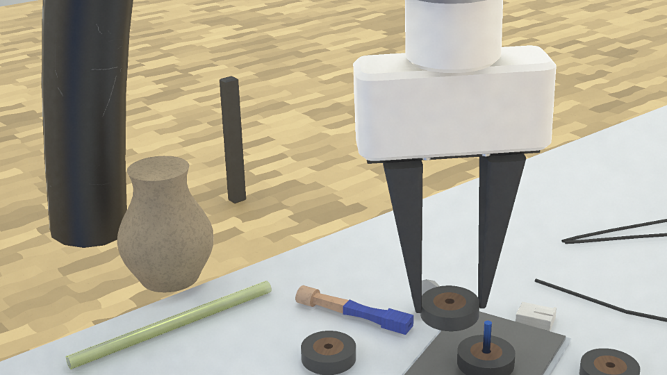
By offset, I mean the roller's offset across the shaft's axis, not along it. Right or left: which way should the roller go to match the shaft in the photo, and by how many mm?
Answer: Right, 24.7 mm
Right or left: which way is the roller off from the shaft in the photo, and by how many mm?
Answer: Left, 24.7 mm
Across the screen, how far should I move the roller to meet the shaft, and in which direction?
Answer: 24.7 mm to the right
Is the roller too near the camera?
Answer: Yes
